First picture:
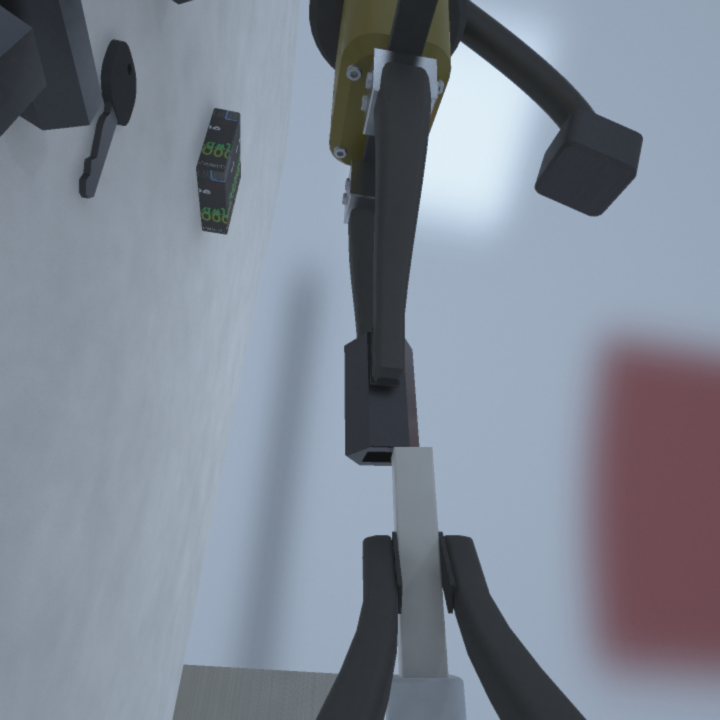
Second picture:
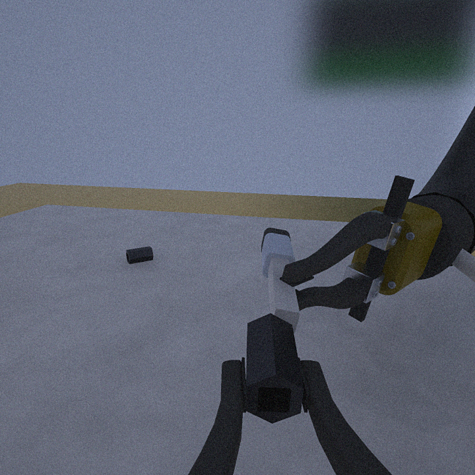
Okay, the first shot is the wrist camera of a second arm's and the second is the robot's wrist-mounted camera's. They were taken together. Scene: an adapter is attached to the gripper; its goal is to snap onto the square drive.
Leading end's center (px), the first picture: [383, 457]

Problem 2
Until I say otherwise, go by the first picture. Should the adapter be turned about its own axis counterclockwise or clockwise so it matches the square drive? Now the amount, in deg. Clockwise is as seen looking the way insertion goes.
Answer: Clockwise, 9°

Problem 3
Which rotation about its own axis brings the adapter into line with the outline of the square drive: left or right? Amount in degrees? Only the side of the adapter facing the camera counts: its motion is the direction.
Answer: Left, 9°
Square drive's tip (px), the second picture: [285, 321]
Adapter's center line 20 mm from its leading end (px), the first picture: [380, 386]
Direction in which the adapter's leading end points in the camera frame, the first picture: [0.02, 0.90, -0.44]
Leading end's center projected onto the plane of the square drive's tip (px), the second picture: [269, 333]
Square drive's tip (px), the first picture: [411, 452]

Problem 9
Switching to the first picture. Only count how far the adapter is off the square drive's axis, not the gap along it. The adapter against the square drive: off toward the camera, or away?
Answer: away

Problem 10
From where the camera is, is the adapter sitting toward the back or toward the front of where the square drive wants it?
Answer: back
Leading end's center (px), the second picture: [269, 334]
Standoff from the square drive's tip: 0 mm
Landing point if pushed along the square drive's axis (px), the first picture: [383, 458]
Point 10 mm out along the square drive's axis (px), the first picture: [409, 415]

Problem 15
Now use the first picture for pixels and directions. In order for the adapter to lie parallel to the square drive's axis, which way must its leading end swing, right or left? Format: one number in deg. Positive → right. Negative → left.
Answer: -1

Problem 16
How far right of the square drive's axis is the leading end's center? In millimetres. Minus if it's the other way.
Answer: -7
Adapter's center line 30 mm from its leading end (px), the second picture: [273, 394]
